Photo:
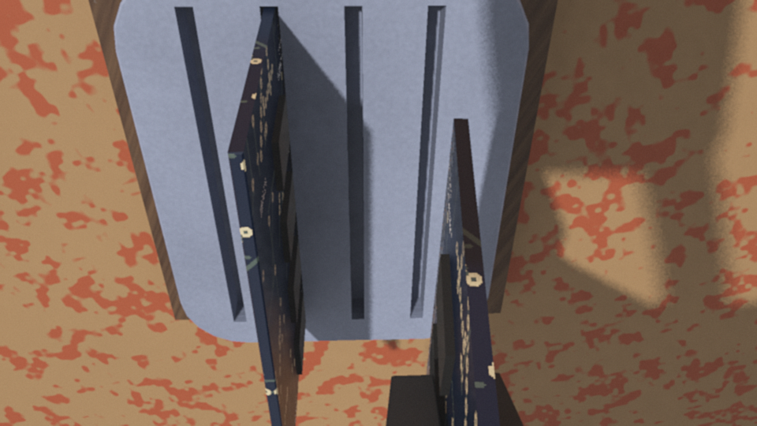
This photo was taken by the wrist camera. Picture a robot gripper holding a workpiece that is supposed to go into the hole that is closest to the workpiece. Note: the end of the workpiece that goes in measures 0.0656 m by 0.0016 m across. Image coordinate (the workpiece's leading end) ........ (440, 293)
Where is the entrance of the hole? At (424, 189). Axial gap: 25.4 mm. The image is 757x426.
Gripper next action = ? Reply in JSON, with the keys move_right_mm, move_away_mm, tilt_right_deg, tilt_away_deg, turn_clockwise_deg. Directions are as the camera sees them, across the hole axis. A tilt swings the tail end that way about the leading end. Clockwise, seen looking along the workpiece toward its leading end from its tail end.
{"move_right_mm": 0.0, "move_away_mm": 0.1, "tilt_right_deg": 5, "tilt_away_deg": -7, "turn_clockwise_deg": 0}

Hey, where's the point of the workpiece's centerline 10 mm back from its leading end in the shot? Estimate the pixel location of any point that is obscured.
(442, 353)

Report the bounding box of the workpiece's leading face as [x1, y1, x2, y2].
[423, 125, 467, 397]

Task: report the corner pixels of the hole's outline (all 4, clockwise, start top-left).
(427, 7), (446, 6), (422, 317), (410, 317)

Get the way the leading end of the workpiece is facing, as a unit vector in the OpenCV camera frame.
[0.03, -0.73, 0.68]

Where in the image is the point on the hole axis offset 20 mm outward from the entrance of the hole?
(436, 268)

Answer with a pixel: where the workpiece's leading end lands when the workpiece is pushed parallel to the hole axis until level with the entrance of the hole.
(424, 189)

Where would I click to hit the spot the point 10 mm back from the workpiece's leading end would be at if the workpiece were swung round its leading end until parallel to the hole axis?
(448, 347)

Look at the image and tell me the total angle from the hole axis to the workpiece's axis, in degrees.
9°
